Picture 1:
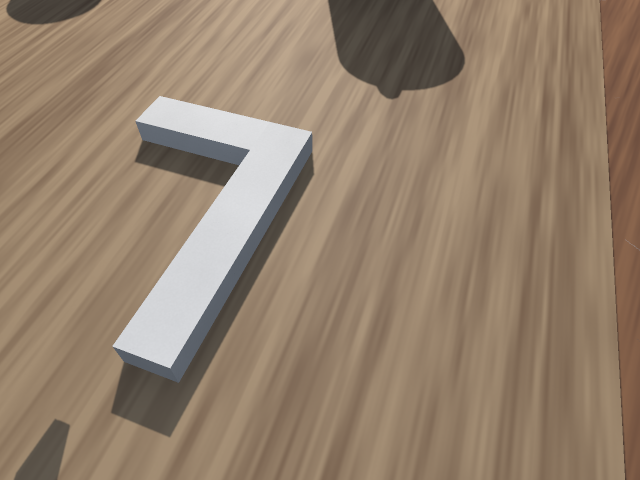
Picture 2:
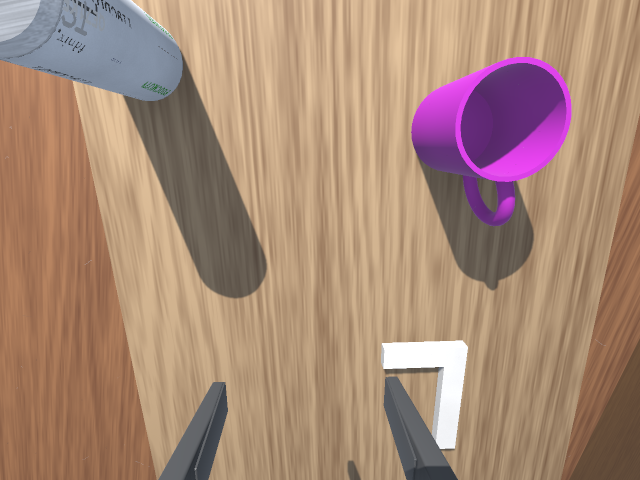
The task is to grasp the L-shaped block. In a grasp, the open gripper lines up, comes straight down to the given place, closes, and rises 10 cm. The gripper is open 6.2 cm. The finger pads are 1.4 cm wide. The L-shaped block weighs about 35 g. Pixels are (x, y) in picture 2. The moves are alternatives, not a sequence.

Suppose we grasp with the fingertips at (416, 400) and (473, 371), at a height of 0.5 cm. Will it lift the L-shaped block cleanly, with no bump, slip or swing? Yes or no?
Yes

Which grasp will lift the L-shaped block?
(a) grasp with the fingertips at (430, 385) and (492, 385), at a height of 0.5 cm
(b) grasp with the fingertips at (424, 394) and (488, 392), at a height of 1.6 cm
(a)

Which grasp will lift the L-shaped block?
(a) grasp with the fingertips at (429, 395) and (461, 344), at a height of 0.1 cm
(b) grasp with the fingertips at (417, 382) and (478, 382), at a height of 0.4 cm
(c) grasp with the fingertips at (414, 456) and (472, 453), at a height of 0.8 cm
(b)

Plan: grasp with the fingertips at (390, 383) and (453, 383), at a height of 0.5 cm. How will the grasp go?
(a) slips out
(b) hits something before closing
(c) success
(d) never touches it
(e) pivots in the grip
b

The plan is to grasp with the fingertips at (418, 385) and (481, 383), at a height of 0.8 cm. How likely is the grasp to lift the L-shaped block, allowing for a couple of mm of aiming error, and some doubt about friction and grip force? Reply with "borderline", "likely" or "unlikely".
likely
